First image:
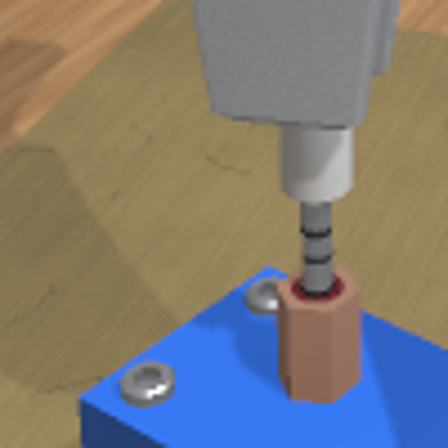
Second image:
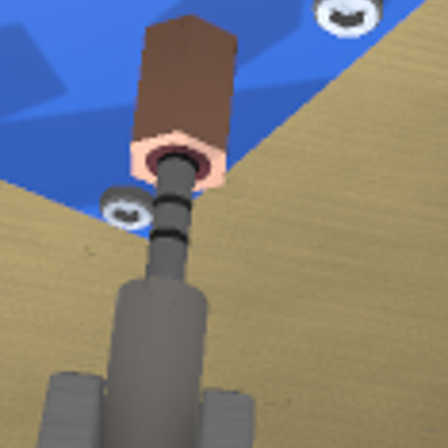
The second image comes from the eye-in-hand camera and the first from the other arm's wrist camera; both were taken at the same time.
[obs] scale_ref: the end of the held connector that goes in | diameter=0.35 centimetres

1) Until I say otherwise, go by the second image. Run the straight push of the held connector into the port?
Yes. It's lined up and straight, so guide it straight in.
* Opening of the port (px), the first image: (317, 287)
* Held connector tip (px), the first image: (317, 286)
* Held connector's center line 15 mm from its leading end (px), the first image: (316, 175)
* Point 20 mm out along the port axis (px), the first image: (316, 137)
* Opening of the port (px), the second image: (178, 164)
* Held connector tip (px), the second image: (177, 165)
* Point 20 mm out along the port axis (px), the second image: (156, 360)
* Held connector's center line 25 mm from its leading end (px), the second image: (150, 414)
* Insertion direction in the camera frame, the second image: [0.06, -0.93, 0.37]
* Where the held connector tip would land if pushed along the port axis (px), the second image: (177, 164)
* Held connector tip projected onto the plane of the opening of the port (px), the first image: (317, 287)
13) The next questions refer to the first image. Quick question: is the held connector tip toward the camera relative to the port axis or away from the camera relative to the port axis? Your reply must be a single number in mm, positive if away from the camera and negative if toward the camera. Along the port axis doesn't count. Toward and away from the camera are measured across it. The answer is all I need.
-0.1
